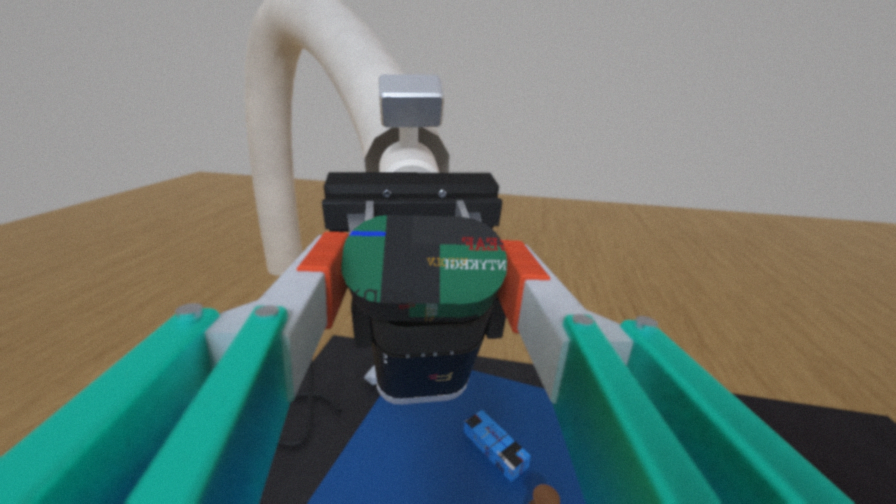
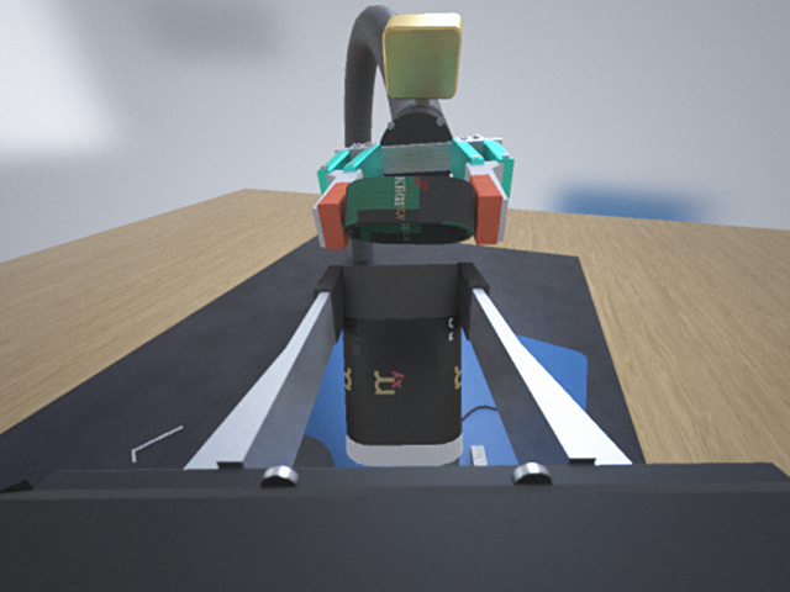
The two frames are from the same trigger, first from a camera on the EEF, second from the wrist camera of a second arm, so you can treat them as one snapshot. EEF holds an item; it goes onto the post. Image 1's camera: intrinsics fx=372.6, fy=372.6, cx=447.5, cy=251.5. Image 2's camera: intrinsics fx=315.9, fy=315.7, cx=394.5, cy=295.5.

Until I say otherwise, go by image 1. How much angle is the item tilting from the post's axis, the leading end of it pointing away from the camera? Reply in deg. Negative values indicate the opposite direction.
11

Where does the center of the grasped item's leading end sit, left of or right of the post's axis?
left

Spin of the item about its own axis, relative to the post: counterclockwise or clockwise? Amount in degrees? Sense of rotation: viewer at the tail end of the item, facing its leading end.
5 degrees clockwise

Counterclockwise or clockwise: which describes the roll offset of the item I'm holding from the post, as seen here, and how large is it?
Clockwise, 5°.

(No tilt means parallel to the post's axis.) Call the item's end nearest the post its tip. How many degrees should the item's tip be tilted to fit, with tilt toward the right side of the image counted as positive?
-2°

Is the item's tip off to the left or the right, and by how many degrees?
The right, 2°
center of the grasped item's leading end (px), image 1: [424, 279]
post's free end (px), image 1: [432, 298]
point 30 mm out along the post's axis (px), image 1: [438, 250]
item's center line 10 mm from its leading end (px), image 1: [424, 267]
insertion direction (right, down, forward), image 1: [-0.10, 0.63, 0.77]
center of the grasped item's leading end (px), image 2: [408, 234]
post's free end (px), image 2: [400, 265]
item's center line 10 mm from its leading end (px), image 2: [409, 211]
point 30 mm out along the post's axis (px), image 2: [398, 193]
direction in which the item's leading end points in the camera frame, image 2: [-0.04, 0.99, -0.09]
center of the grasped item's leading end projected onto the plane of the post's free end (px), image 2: [408, 265]
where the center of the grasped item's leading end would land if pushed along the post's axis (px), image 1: [423, 297]
